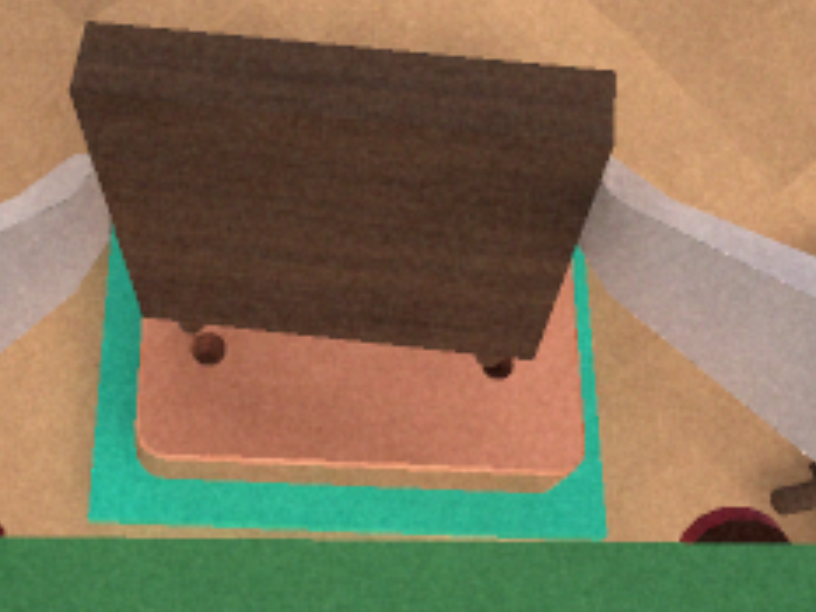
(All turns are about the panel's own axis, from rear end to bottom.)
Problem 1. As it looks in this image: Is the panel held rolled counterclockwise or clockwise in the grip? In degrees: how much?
clockwise, 6°
